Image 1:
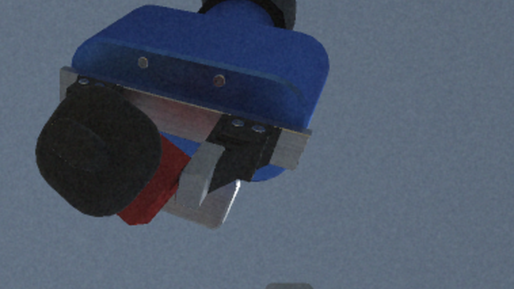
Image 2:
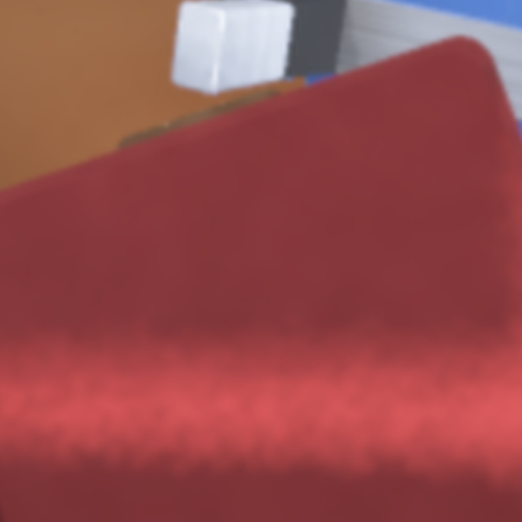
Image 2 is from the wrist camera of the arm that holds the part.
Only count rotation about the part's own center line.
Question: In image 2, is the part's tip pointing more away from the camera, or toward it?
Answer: Away
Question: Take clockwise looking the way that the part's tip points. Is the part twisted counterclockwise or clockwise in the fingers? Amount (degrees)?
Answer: Counterclockwise, 20°
